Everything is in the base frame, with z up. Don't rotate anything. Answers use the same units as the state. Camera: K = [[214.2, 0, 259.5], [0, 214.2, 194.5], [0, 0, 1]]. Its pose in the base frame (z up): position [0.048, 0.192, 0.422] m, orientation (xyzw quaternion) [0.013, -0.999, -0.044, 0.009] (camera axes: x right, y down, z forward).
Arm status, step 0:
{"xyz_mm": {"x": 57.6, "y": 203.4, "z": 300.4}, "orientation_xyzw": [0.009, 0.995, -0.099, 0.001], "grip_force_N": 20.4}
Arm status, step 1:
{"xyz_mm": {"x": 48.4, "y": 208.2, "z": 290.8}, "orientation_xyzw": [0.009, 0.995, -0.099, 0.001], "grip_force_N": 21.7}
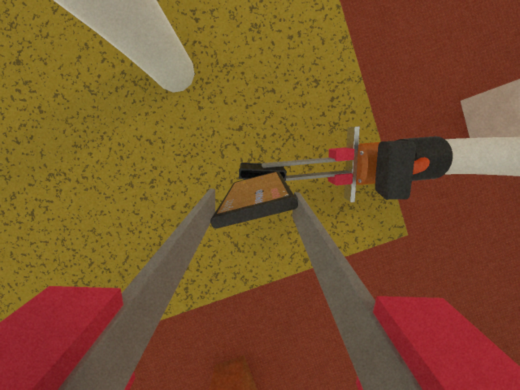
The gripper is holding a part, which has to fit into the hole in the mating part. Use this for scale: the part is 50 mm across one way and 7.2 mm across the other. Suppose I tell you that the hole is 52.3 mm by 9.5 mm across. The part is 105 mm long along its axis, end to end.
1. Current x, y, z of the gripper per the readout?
{"x": 48.4, "y": 208.2, "z": 290.8}

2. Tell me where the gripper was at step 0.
{"x": 57.6, "y": 203.4, "z": 300.4}

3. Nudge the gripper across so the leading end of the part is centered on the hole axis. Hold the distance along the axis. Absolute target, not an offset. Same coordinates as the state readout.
{"x": 41.3, "y": 208.5, "z": 290.8}
